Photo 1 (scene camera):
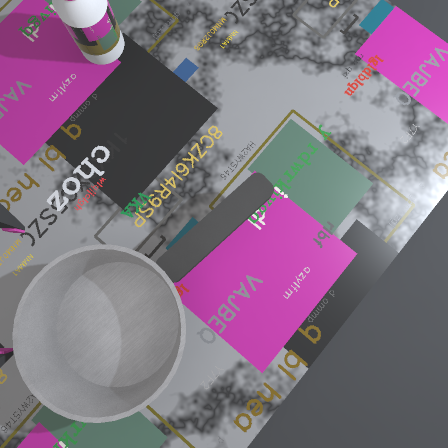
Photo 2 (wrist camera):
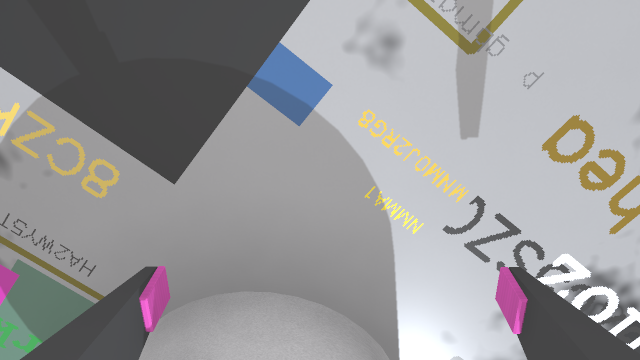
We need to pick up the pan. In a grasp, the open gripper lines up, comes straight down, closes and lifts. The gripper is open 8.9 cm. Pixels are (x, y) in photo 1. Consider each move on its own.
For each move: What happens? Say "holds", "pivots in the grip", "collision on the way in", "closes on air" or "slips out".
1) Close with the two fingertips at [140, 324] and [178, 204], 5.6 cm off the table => closes on air
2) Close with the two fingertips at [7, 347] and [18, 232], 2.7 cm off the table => closes on air
